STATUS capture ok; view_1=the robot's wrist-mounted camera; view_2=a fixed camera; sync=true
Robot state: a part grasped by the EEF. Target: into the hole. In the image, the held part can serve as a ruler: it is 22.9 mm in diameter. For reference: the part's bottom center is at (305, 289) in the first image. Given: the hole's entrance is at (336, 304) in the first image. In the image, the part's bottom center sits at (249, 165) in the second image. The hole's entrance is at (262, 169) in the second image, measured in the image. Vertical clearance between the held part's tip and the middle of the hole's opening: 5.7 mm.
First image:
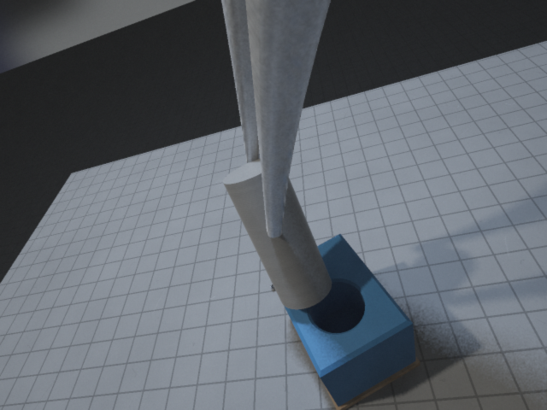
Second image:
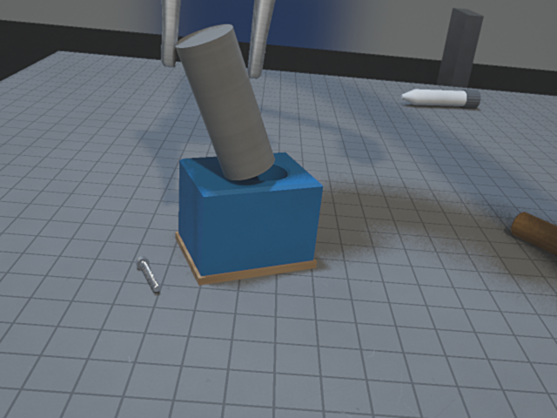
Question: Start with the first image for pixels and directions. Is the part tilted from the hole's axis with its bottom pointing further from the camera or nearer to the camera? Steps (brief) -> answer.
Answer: Bottom at (305, 289)
50 mm back along its center line: (259, 186)
If it were straight, that would be at (268, 211)
The difference has a component of 34.5 px further from the camera
At about 1.87 px/mm, that's 34.5 / 1.87 = 18.4 mm
Its top leans asin(18.4 / 50) = 22° that way, so its bottom points nearer to the camera
So: nearer

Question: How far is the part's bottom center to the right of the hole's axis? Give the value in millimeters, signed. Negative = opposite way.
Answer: -9.2

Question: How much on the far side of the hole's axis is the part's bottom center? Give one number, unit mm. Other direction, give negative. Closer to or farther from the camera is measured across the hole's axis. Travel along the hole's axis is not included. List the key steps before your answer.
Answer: The first image: bottom at (305, 289), hole at (336, 304)
The second image: bottom at (249, 165), hole at (262, 169)
Let g be the gap along the axis, d the offset away from the first image's camera, and s the offset to the right in the first image
s ≈ -9.2 mm
In the first image it looks 9.8 mm out along the axis: 0.49 g + 0.87 d + 0.05 s = 9.8
In the second image it looks 1.1 mm out along the axis: 0.93 g - 0.1 d + 0.36 s = 1.1
Solving: g = 5.7 mm, d = 8.6 mm
So: 8.6
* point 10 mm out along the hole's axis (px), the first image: (331, 292)
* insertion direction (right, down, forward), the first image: [0.30, 0.67, 0.67]
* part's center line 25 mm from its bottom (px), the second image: (230, 112)
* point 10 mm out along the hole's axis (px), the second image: (264, 148)
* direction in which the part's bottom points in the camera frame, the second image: [0.27, 0.82, 0.51]
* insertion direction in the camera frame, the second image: [-0.09, 0.90, 0.43]
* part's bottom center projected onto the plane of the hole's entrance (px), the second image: (248, 178)
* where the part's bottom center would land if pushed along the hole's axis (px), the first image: (308, 296)

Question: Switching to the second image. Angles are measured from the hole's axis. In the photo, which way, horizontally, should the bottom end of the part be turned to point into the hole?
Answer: Left

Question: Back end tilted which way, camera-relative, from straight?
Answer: Toward the camera.

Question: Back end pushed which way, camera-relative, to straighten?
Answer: Away from the camera.

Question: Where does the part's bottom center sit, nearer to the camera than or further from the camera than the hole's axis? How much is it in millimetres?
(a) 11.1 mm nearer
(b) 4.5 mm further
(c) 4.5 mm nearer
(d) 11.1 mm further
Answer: a

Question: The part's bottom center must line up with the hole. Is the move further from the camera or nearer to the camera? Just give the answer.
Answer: further
